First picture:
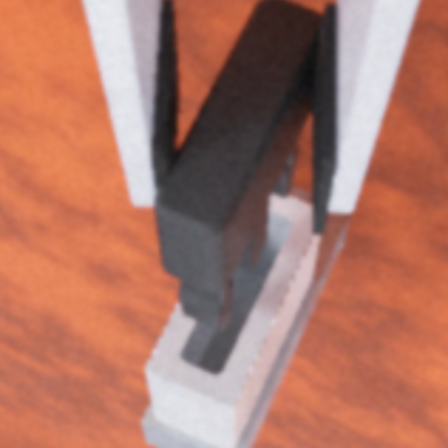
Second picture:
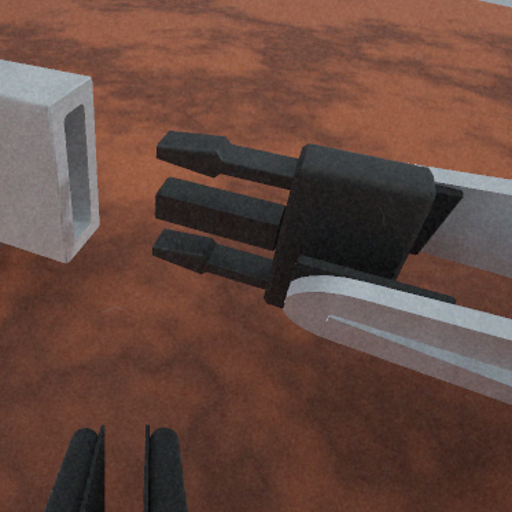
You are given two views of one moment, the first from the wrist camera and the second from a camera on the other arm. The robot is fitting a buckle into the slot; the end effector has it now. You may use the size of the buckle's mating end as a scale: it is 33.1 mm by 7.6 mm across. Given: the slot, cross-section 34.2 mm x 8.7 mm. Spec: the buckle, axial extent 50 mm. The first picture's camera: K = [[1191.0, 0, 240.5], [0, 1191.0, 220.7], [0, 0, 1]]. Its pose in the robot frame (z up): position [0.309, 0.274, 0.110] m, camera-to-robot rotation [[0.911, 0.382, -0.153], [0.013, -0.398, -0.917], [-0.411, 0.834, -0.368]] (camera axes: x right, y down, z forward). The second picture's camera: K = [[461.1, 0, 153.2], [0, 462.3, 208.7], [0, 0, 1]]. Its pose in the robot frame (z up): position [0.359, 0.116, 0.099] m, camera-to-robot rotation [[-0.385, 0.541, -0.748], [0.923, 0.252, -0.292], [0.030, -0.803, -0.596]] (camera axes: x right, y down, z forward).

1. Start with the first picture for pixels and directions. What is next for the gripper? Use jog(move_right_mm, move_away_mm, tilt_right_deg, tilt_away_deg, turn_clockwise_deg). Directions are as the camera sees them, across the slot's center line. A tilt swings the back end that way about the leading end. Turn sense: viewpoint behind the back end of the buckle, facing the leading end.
jog(0.0, 0.5, 0, 0, 0)
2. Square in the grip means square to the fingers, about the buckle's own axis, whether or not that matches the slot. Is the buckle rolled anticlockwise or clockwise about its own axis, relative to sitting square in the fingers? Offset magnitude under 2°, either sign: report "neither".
Clockwise
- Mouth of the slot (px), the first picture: (237, 288)
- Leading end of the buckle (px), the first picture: (238, 248)
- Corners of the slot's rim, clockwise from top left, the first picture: (253, 203), (295, 220), (220, 378), (176, 359)
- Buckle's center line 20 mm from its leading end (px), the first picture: (240, 199)
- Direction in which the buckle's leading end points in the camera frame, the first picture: [-0.01, 0.40, 0.92]
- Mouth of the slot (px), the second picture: (79, 176)
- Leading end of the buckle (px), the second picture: (160, 196)
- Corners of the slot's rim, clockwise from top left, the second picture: (63, 117), (84, 101), (91, 222), (75, 241)
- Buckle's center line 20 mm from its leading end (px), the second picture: (248, 219)
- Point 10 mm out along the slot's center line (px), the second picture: (116, 186)
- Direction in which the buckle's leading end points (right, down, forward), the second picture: [-0.92, -0.25, 0.29]
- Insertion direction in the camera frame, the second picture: [-0.92, -0.25, 0.29]
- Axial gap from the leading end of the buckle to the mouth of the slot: 21.0 mm
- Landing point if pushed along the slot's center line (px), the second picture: (78, 175)
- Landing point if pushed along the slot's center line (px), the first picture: (237, 290)
